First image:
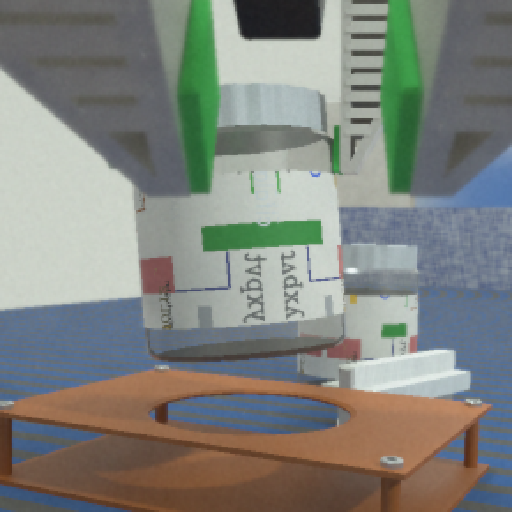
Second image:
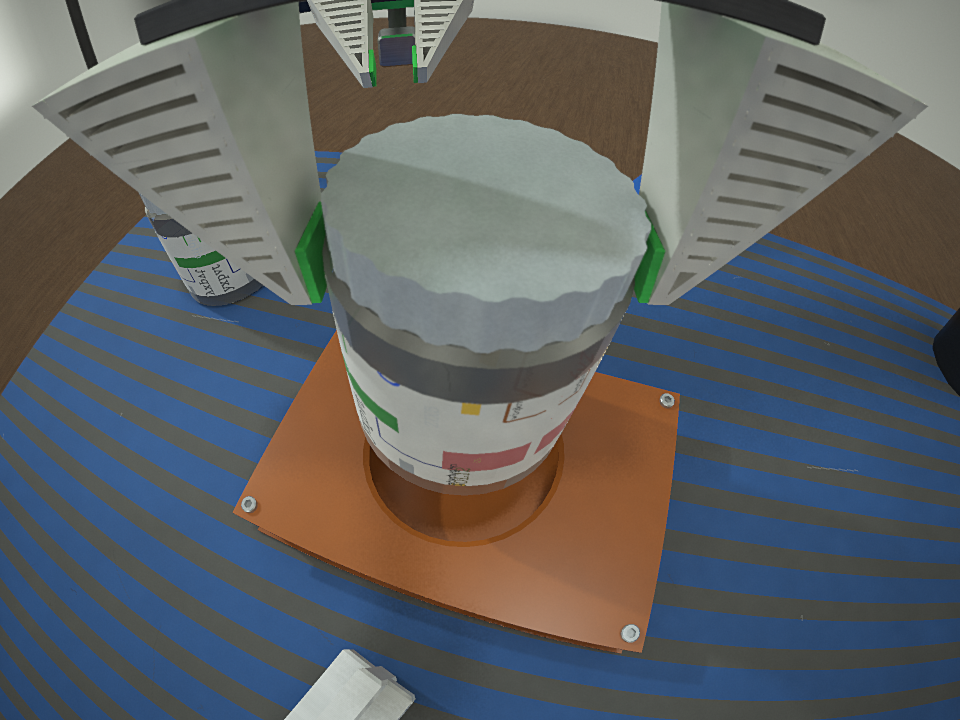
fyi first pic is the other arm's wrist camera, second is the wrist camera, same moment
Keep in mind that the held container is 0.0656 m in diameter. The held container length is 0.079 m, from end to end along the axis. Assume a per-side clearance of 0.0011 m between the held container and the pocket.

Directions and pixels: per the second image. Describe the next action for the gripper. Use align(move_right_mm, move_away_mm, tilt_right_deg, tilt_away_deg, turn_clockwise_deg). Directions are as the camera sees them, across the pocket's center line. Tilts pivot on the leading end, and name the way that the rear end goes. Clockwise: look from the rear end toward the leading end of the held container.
align(-0.6, -6.8, -6, 1, 0)

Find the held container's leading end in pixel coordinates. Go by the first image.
(247, 348)

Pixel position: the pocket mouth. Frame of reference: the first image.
(250, 409)

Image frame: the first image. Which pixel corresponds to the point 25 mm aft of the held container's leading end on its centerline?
(242, 272)

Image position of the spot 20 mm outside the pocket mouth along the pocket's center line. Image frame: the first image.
(251, 350)

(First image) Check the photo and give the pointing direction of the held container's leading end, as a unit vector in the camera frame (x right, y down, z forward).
[0.07, 1.00, 0.05]

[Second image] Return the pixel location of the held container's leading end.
(461, 399)

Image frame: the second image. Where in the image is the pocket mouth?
(463, 447)

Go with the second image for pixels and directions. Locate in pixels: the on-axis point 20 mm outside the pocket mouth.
(460, 420)

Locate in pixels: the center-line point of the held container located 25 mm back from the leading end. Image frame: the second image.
(467, 352)

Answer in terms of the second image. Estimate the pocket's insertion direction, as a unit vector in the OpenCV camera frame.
[0.00, 0.59, 0.81]

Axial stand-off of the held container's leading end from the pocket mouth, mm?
21.6 mm

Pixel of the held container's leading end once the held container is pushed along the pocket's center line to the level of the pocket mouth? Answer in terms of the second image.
(463, 430)

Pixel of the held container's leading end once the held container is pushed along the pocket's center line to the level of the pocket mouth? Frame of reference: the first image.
(246, 413)

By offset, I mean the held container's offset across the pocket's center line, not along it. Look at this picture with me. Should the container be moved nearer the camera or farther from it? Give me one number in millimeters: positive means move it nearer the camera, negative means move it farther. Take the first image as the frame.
-6.7 mm

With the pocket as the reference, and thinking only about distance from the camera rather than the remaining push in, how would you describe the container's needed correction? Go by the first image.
Further from the camera
